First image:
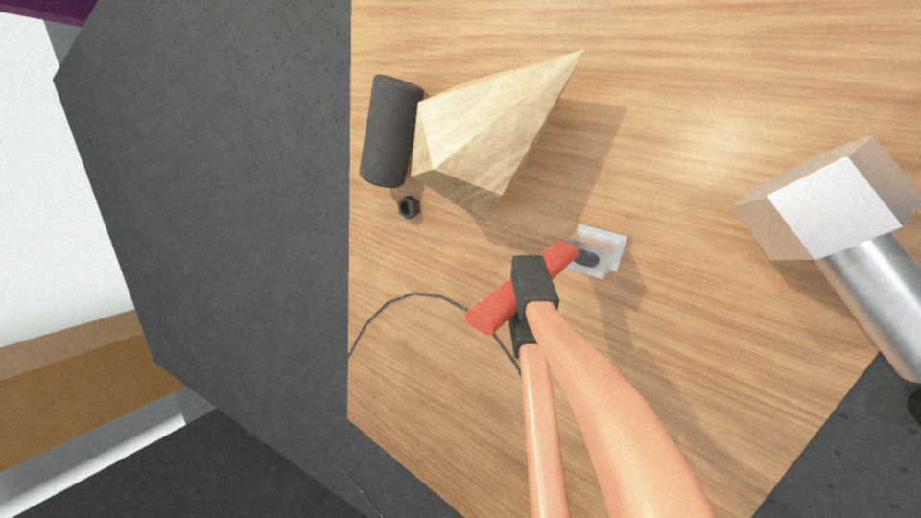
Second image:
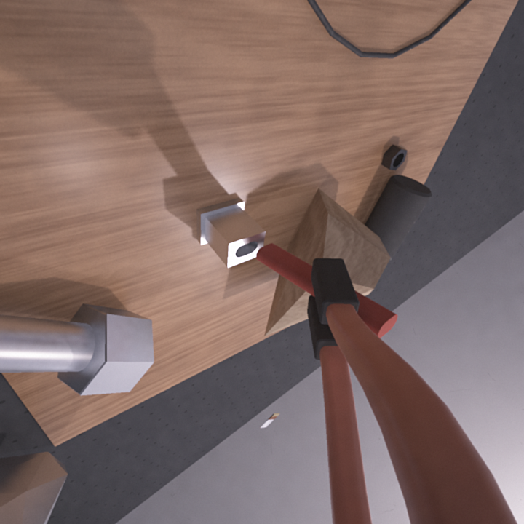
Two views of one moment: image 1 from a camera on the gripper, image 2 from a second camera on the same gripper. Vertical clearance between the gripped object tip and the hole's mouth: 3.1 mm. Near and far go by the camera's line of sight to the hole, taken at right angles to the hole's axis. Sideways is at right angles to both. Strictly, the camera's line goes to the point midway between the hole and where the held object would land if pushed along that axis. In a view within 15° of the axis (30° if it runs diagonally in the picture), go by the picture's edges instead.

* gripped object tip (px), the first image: [565, 250]
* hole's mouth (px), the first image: [585, 258]
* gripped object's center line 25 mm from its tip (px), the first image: [535, 275]
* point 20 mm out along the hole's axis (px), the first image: [570, 272]
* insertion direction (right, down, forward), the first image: [0.57, -0.26, 0.78]
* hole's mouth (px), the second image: [246, 249]
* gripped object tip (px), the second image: [265, 251]
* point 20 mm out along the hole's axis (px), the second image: [274, 280]
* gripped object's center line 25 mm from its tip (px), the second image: [308, 278]
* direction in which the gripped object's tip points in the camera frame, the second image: [-0.66, -0.42, 0.63]
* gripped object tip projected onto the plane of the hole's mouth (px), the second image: [261, 247]
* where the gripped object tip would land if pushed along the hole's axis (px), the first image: [568, 248]
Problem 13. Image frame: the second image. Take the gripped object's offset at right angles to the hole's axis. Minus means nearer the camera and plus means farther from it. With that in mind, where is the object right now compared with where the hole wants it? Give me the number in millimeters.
+6 mm
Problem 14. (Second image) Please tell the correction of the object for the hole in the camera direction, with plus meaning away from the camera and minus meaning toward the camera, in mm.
-6 mm
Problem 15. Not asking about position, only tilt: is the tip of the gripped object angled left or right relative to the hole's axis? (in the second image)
left
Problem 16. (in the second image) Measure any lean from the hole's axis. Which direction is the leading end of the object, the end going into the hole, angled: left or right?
left
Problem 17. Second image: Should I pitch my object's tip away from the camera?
No.
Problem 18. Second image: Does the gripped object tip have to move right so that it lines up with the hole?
no
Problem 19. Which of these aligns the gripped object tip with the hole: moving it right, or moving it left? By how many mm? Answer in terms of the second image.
left, 5 mm
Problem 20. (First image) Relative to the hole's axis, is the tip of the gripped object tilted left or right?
right
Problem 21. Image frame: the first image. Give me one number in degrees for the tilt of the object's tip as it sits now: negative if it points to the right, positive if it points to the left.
-7°
